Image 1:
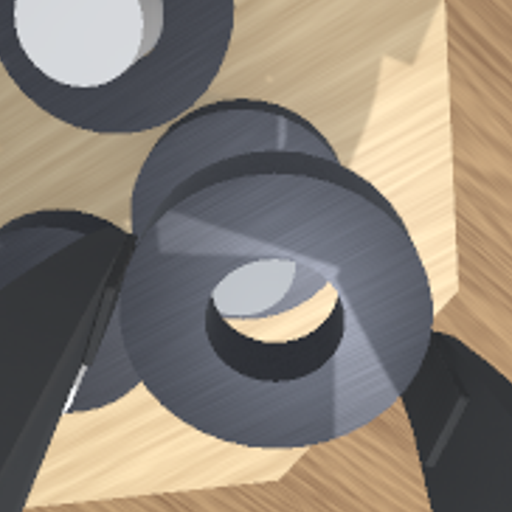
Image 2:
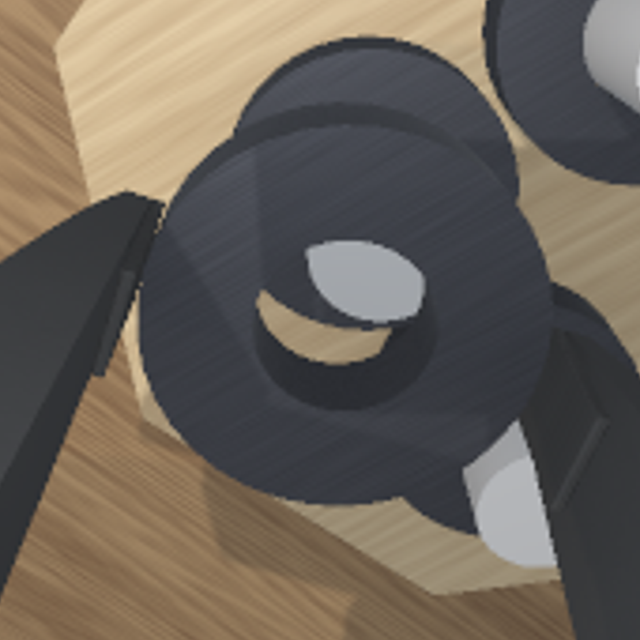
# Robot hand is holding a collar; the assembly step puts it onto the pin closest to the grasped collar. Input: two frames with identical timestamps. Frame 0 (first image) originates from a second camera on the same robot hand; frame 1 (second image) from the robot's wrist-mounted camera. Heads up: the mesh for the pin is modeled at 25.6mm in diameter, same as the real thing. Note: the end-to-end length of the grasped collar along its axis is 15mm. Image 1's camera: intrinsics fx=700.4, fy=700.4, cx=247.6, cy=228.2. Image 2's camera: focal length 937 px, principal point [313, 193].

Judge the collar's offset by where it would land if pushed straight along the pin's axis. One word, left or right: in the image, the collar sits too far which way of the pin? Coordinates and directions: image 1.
right
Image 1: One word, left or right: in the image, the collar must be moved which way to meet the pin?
left
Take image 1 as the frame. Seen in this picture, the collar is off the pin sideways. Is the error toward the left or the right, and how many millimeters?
Toward the right, 8 mm
